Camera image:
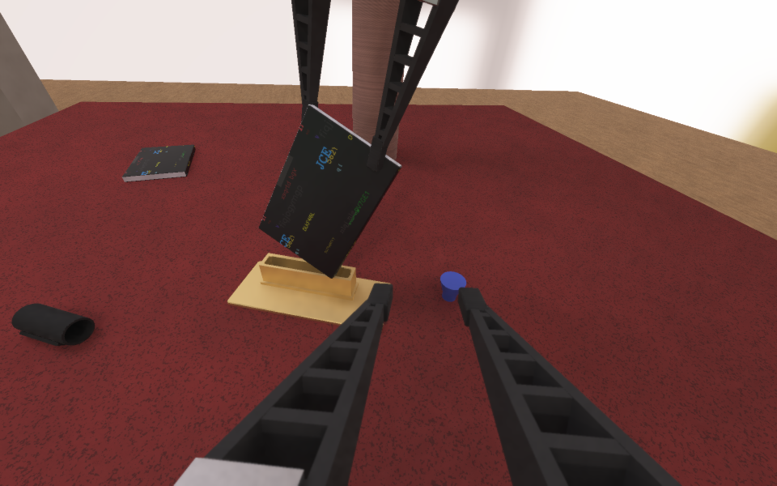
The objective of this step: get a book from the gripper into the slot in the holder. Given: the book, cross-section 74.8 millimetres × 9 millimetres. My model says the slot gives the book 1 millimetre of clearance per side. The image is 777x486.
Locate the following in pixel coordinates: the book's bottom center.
[297, 251]
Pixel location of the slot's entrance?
[307, 266]
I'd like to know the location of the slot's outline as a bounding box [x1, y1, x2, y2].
[263, 255, 351, 277]
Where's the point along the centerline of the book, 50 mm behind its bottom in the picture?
[321, 204]
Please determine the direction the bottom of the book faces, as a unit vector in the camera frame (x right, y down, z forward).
[-0.51, 0.75, 0.43]
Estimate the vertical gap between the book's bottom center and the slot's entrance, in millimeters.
16.8 mm
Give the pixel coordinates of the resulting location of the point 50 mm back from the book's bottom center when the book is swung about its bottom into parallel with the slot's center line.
[288, 199]
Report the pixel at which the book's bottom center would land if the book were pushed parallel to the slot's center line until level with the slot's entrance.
[299, 266]
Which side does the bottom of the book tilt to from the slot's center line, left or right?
left
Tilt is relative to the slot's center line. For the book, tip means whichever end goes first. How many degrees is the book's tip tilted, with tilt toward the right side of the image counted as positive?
-28°
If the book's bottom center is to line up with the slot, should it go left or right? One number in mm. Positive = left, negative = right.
-6.6
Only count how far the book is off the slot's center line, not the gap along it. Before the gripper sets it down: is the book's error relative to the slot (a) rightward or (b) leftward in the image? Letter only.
b
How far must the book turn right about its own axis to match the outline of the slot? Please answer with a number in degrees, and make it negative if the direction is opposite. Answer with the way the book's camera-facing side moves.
10
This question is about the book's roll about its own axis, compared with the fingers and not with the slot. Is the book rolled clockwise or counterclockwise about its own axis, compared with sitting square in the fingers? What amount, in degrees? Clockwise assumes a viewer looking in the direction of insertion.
counterclockwise, 15 deg
